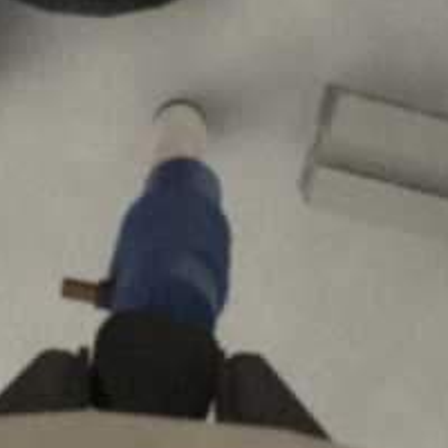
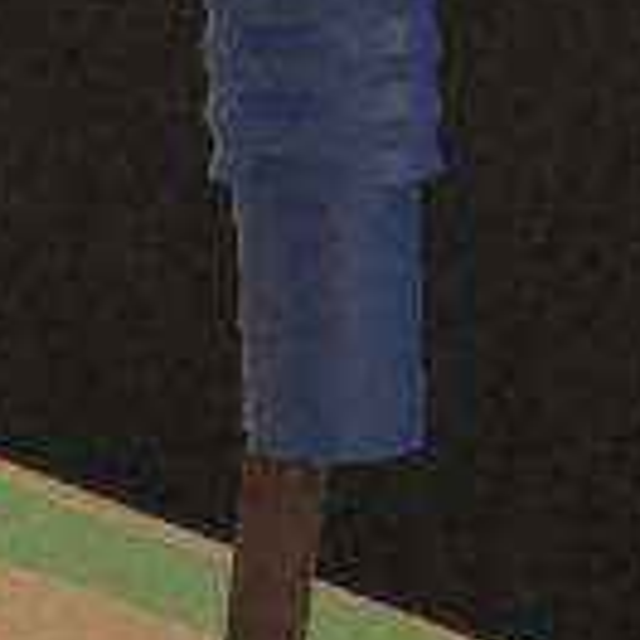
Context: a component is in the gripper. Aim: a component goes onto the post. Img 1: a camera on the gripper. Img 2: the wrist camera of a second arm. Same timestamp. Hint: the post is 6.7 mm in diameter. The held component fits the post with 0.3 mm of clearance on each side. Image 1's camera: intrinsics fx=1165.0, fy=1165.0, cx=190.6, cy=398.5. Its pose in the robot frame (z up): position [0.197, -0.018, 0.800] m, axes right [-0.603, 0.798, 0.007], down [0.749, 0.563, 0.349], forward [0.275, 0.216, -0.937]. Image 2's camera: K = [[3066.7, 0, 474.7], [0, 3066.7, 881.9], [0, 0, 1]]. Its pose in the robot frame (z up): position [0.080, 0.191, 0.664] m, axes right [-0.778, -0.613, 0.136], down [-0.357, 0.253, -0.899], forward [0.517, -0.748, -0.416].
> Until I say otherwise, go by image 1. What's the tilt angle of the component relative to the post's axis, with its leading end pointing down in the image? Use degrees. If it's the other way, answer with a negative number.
-9
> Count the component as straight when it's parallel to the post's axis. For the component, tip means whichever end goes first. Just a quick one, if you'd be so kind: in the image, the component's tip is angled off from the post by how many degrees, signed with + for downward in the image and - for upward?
-9°
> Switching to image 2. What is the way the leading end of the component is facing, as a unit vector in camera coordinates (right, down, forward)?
[0.02, 0.93, 0.37]
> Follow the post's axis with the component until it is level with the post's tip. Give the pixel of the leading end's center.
[333, 461]
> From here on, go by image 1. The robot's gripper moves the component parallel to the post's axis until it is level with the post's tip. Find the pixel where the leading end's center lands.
[182, 193]
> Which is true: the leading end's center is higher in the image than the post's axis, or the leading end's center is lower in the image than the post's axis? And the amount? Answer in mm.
Higher, 3.8 mm
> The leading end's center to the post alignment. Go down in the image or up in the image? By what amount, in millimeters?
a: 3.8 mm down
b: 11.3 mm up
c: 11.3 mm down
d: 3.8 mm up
a
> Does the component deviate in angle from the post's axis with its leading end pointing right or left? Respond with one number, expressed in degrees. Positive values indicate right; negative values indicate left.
3
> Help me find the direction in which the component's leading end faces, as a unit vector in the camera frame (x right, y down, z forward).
[0.05, -0.49, 0.87]
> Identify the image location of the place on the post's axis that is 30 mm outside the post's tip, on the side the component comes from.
[177, 253]
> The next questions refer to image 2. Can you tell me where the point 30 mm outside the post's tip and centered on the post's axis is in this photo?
[330, 74]
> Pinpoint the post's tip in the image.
[287, 451]
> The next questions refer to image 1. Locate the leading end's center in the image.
[182, 195]
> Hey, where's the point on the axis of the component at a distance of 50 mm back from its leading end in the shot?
[163, 314]
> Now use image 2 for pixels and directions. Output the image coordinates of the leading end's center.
[335, 443]
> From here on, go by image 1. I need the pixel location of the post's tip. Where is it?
[178, 214]
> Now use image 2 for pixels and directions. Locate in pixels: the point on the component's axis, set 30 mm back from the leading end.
[322, 56]
